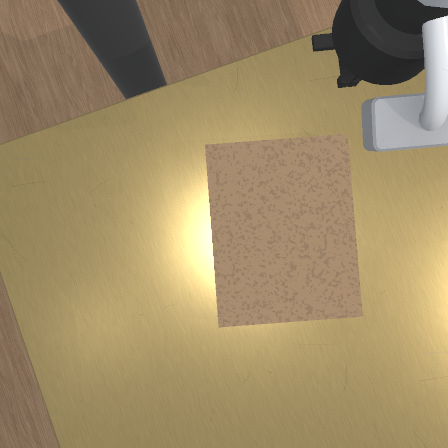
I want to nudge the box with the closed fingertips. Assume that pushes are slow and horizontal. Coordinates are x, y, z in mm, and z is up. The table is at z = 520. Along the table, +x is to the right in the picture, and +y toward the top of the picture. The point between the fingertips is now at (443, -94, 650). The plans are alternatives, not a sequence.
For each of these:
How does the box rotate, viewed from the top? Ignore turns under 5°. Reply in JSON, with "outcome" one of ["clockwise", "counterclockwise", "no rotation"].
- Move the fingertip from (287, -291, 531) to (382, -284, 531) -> {"outcome": "counterclockwise"}
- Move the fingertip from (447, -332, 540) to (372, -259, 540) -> {"outcome": "clockwise"}
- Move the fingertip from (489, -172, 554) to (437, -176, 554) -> {"outcome": "counterclockwise"}
